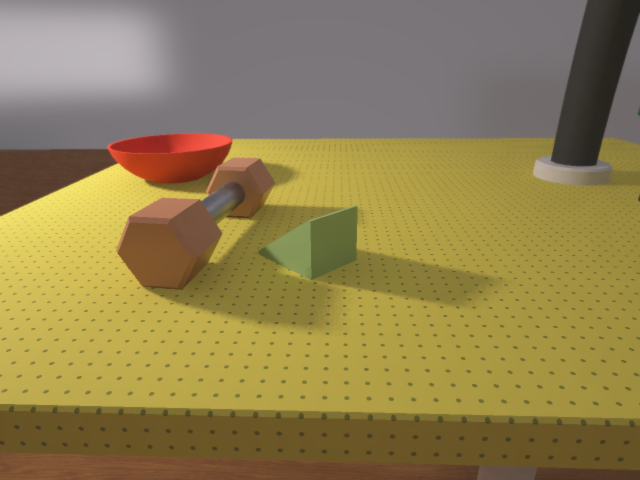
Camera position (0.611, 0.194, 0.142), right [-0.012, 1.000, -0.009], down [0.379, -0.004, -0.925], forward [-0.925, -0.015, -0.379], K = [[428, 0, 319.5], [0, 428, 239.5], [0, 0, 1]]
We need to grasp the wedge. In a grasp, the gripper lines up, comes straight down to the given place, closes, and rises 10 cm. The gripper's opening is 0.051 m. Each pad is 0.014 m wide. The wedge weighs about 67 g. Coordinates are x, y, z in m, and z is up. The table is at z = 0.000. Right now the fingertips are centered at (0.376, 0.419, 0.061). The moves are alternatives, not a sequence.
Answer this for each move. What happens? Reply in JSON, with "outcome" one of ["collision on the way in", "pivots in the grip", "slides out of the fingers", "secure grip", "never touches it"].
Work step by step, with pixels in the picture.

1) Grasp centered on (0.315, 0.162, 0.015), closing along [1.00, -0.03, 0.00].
Open fingertips: (279, 262) and (287, 235)
Their height above the table: 0.015 m
Way in: clear.
The fingers overlap it by 0.017 m from their tips.
They meet a corner or a slope.
That's too steep for friction to hold.
Answer: {"outcome": "slides out of the fingers"}

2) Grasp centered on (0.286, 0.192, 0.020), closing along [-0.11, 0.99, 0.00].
Open fingertips: (292, 228) and (355, 226)
Their height above the table: 0.020 m
Way in: clear.
The fingers overlap it by 0.012 m from their tips.
They meet a corner or a slope.
That's too steep for friction to hold.
Answer: {"outcome": "slides out of the fingers"}
